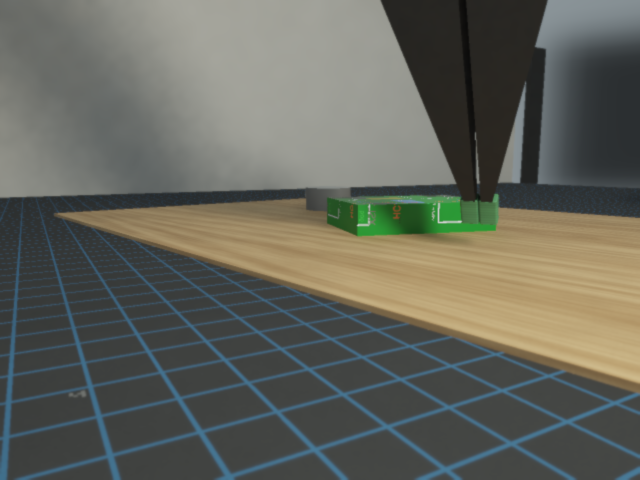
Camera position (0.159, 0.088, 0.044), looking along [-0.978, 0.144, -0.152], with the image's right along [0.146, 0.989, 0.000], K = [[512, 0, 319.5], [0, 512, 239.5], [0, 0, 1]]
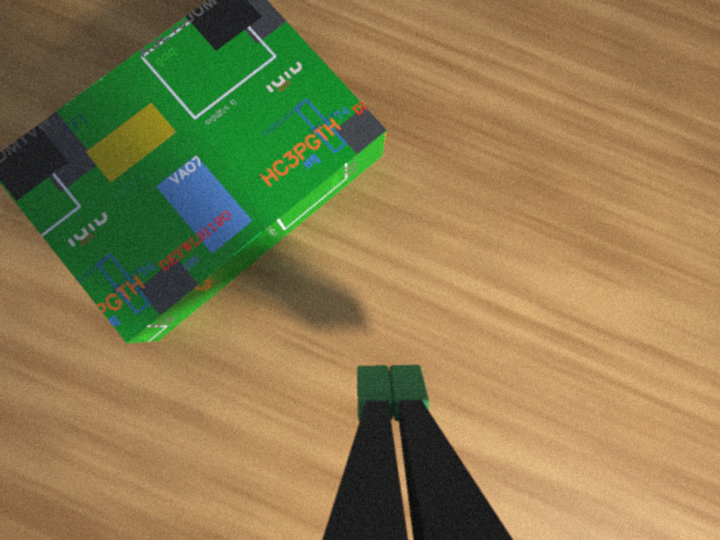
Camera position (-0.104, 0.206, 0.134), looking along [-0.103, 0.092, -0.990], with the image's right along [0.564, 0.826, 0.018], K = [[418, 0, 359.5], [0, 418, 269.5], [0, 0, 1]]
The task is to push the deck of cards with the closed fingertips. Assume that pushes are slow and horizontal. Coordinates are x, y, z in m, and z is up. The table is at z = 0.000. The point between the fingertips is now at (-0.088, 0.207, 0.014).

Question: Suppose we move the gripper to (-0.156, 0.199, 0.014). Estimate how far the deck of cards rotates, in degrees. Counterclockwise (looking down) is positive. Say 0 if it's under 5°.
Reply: 0

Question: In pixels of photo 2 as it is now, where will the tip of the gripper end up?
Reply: (234, 193)

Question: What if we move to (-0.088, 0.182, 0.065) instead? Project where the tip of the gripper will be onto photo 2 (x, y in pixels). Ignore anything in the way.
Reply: (281, 507)

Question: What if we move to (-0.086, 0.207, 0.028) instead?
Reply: (397, 385)

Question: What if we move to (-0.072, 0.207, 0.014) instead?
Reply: (419, 420)

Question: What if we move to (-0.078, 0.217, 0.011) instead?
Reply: (436, 381)
